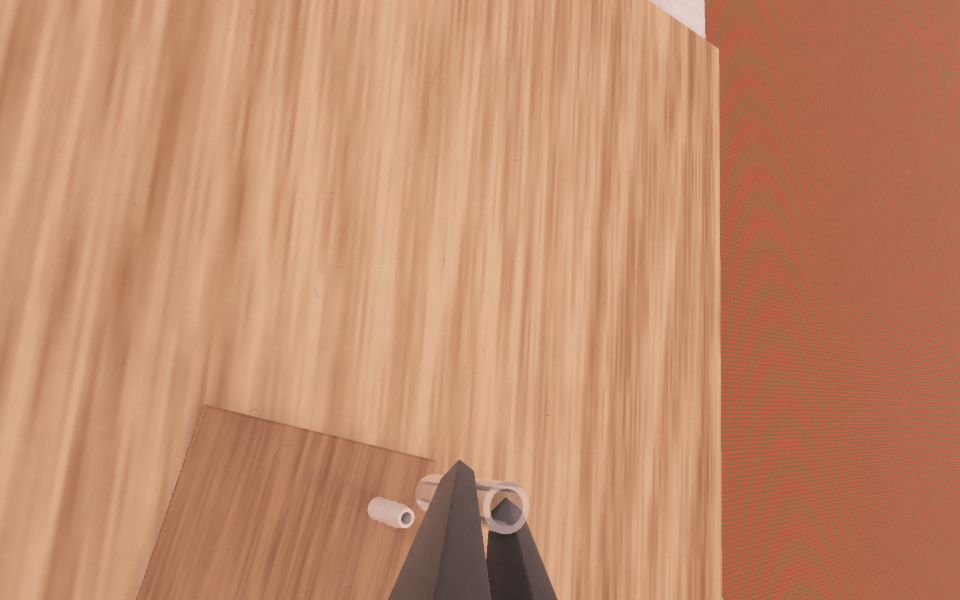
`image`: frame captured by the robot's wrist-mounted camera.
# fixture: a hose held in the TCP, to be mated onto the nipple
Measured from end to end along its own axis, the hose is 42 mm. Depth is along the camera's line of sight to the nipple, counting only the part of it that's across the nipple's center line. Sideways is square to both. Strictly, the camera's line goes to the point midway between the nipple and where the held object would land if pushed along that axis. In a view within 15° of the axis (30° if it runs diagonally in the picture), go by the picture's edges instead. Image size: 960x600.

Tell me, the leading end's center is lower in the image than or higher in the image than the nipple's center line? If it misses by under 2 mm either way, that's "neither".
Higher
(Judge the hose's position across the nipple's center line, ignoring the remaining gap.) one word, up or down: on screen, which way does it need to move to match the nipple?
down
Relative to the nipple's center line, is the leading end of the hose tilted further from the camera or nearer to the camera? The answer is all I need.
Further
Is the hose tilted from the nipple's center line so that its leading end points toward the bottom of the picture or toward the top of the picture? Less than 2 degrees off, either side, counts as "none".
none
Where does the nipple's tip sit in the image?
(406, 518)
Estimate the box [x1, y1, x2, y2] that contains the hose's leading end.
[415, 474, 450, 512]
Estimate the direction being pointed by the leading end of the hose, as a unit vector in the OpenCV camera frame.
[-0.37, 0.22, 0.90]
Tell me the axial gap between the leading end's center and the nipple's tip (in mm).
10.0
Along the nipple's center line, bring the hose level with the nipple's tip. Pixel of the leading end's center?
(411, 487)
